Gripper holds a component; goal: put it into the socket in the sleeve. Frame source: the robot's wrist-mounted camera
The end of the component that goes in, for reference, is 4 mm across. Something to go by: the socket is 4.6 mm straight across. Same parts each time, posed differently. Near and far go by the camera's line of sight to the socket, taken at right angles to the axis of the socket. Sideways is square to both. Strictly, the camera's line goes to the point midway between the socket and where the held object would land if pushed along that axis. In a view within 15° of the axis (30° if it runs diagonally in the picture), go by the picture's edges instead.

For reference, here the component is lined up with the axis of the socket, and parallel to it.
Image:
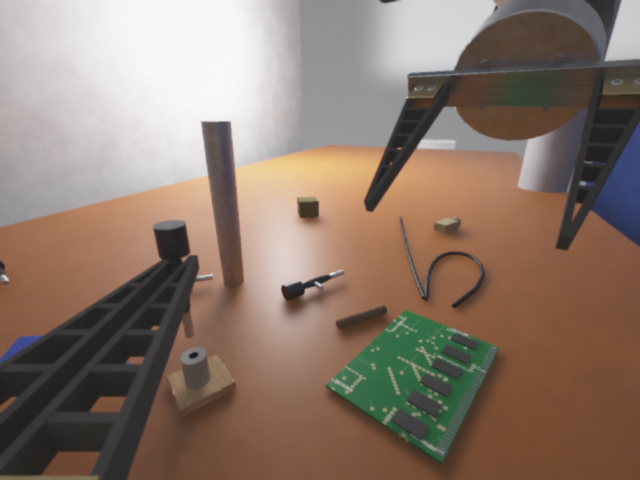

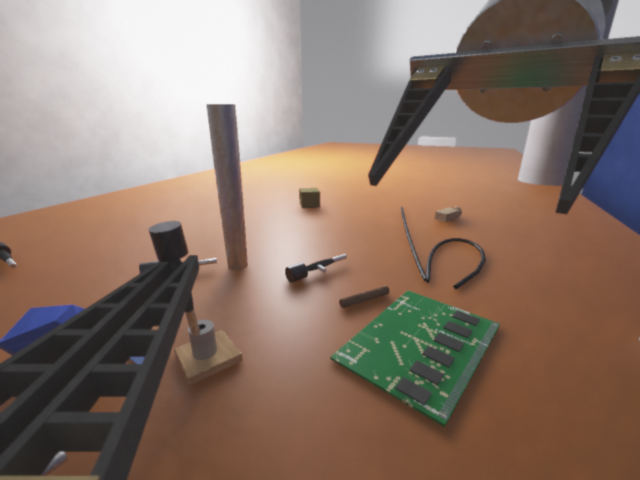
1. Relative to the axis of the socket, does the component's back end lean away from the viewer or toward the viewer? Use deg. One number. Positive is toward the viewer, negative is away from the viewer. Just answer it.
1

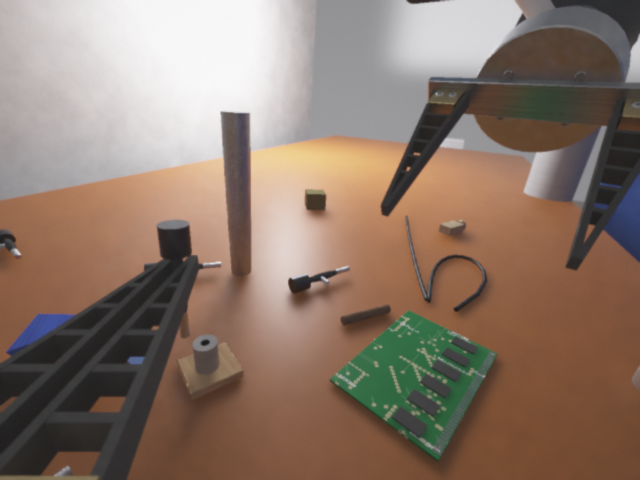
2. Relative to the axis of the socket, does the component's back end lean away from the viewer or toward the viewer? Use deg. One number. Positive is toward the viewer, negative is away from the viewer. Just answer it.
-3

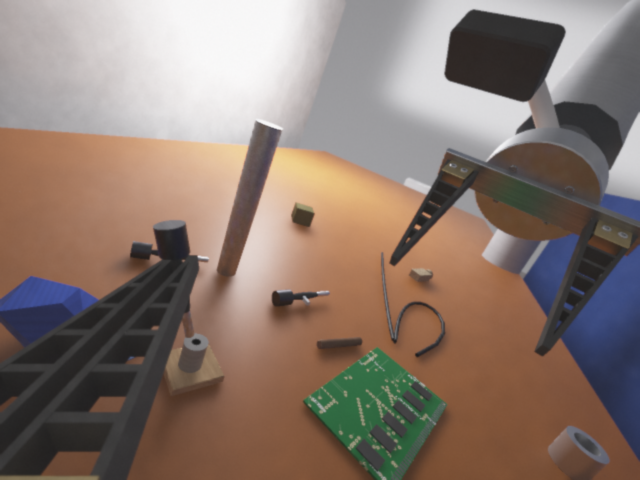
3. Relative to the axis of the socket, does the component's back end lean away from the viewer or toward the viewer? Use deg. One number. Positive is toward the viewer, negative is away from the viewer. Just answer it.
-4

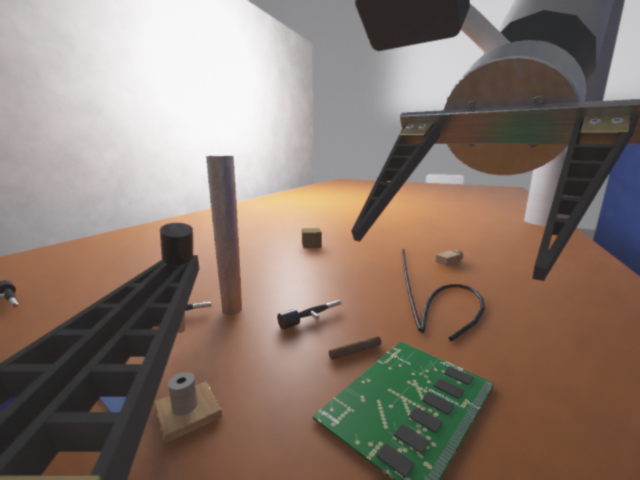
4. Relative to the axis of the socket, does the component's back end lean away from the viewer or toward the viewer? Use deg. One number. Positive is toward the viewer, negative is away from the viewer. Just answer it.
16
